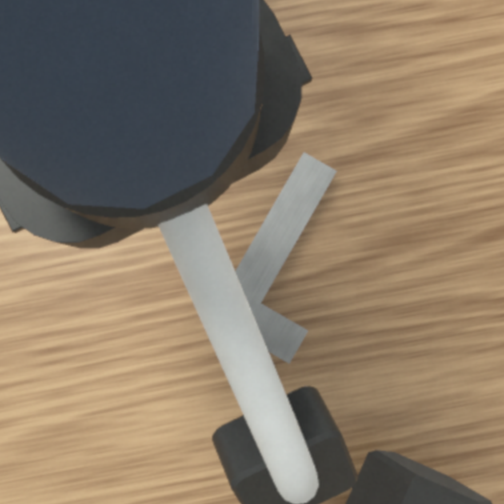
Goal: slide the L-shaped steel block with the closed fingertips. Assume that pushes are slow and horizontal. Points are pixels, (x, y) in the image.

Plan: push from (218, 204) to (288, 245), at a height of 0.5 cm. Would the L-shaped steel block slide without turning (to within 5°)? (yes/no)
no
